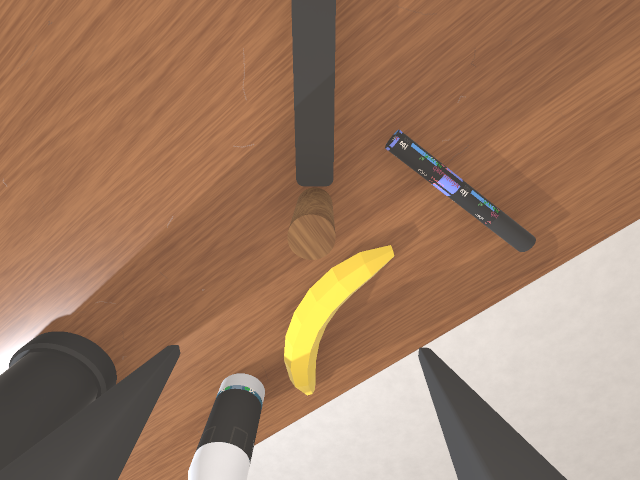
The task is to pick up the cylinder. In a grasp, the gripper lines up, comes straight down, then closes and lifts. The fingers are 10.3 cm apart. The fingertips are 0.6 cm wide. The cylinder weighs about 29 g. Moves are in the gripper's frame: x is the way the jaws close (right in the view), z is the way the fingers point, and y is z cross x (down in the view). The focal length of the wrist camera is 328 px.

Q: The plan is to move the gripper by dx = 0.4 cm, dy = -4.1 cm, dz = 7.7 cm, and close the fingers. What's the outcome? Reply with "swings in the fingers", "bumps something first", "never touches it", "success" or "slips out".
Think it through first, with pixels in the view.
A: Open fingertips: (229, 209) and (399, 210)
Their height above the table: 6.4 cm
Way in: clear.
The fingers overlap it by 1.1 cm from their tips.
They meet a corner or a slope.
That's too steep for friction to hold.
Answer: slips out
